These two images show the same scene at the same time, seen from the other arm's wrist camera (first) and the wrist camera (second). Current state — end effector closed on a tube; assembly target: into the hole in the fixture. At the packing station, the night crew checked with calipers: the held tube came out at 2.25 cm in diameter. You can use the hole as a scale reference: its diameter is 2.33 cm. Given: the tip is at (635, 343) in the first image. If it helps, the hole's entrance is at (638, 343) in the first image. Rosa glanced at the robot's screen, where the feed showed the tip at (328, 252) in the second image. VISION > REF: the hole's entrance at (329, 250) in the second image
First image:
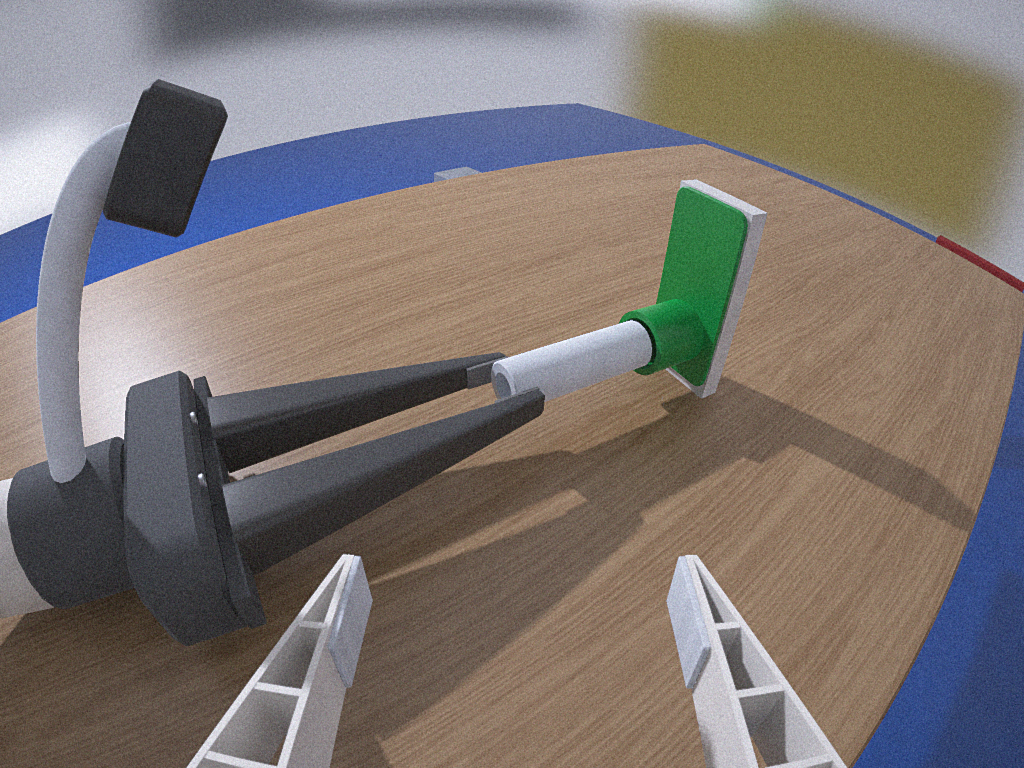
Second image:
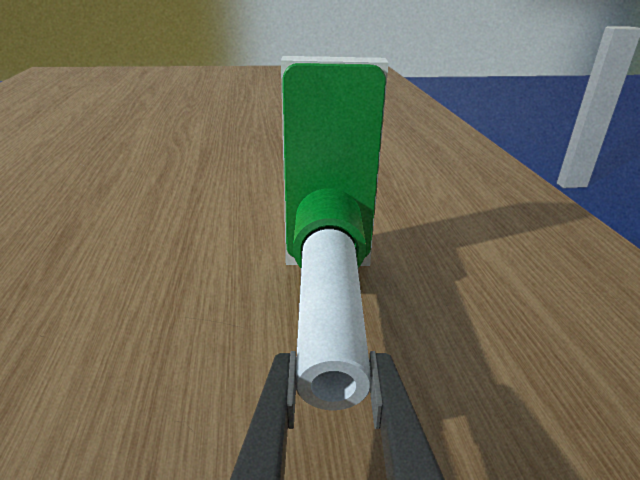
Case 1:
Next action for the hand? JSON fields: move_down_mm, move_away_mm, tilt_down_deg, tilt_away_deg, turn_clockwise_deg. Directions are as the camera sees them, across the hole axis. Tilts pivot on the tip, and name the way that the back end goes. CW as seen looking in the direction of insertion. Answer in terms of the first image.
{"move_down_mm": 0.3, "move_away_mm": -0.1, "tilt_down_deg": 0, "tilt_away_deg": 0, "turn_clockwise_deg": 0}
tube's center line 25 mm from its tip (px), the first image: (594, 357)
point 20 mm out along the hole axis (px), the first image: (606, 354)
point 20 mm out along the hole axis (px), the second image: (330, 277)
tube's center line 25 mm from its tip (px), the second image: (330, 287)
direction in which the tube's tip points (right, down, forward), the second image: [0.00, -0.52, 0.85]
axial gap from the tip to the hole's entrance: 1.6 mm
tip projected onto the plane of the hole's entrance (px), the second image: (328, 250)
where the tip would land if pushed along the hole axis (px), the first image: (638, 342)
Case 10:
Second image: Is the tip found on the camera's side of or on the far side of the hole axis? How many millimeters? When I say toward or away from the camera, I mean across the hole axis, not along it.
0.2 mm to the camera's side
